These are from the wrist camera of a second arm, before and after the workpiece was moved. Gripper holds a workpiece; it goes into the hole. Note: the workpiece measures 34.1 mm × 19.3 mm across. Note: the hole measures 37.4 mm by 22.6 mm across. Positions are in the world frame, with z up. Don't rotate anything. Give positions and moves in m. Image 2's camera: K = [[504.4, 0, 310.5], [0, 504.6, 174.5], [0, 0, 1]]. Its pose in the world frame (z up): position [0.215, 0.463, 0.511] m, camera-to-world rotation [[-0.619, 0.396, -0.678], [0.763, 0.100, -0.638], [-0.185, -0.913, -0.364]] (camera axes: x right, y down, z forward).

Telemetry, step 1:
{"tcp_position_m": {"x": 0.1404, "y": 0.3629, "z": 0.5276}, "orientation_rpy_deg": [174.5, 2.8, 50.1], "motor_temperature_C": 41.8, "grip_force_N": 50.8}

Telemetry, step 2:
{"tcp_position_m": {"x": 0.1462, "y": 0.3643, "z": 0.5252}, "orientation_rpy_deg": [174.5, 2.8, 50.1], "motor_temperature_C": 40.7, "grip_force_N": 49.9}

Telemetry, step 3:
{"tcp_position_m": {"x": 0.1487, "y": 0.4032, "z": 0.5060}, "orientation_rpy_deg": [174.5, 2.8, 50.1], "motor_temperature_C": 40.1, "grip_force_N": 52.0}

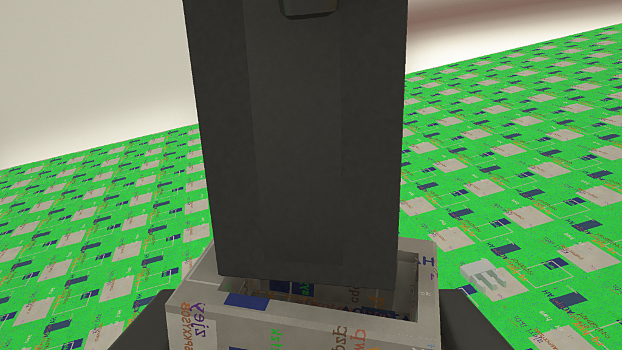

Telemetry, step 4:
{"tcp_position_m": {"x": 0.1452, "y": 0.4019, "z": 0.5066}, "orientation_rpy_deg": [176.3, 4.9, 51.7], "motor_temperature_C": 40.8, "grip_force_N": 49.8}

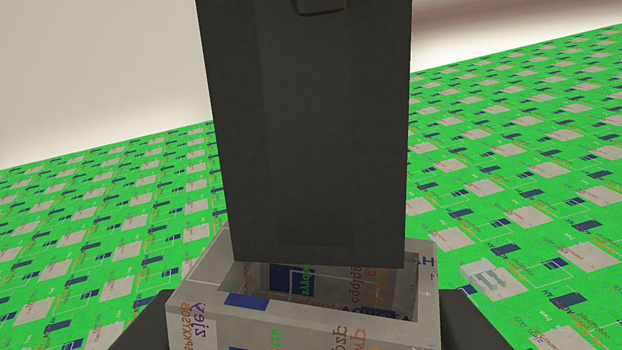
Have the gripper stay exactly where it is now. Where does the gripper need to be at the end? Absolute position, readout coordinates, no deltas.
{"x": 0.1452, "y": 0.4019, "z": 0.5066}
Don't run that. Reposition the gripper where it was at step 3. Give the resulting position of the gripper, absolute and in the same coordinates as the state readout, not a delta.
{"x": 0.1487, "y": 0.4032, "z": 0.5060}
